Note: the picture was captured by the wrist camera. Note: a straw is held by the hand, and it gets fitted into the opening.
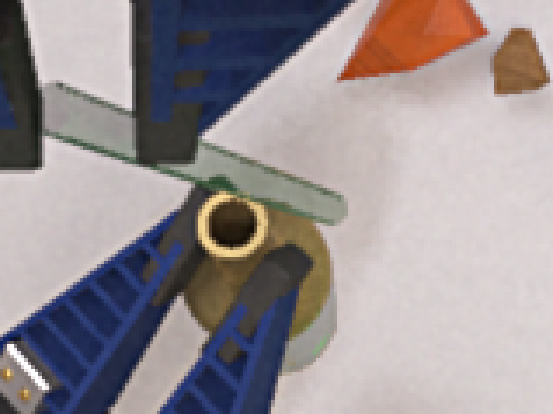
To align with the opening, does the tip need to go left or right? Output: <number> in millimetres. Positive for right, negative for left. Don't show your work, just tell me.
-21.7
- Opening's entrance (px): (232, 224)
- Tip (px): (332, 209)
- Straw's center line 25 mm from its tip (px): (284, 192)
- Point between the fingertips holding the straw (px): (88, 130)
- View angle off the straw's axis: 23.0 deg
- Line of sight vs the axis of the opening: 16.9 deg
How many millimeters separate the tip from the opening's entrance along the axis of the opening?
Can't tell exactly from this far: roughly 0 to 15 mm. A closer look would help.
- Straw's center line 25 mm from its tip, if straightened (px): (328, 173)
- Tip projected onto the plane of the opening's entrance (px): (332, 211)
